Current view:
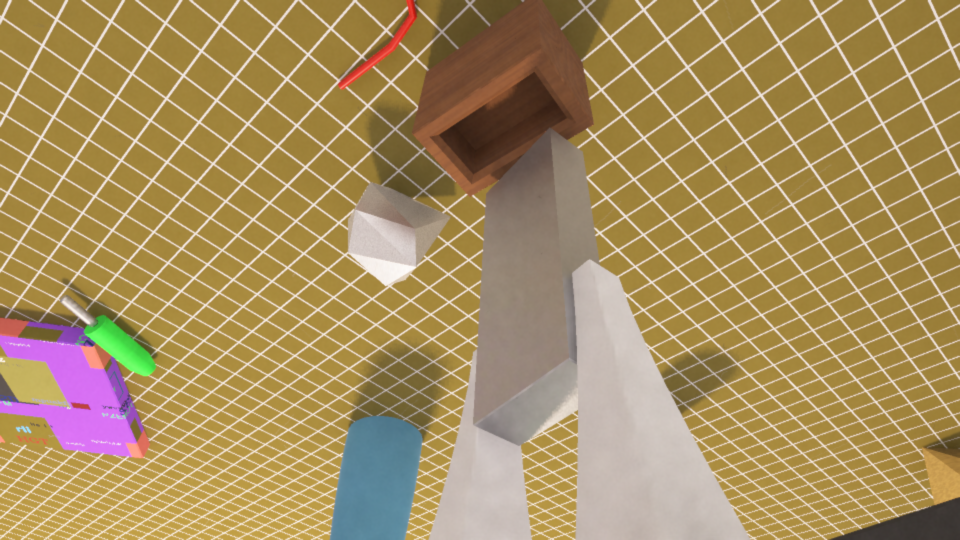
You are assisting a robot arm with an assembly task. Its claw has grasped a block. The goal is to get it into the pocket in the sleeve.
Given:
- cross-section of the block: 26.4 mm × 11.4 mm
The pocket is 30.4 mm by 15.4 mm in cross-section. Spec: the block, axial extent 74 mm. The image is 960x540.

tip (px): [532, 172]
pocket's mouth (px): [501, 129]
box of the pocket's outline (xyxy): [437, 74, 567, 177]
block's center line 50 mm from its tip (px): [538, 309]
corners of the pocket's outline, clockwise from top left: [437, 138], [534, 74], [567, 121], [473, 177]
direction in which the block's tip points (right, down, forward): [0.04, -0.69, 0.73]
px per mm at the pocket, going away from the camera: 3.4
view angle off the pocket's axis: 30.2°

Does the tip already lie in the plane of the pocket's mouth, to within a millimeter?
no
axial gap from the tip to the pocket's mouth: 3.2 mm
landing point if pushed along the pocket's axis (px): [532, 166]
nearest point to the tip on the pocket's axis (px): [501, 136]
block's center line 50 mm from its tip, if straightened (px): [538, 309]

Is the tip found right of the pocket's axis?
yes

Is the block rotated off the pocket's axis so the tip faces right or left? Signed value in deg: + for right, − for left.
0.0

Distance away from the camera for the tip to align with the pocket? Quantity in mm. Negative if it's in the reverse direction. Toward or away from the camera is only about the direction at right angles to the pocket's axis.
-11.4

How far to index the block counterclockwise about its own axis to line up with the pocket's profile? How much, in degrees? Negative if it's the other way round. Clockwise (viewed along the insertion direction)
-16.1
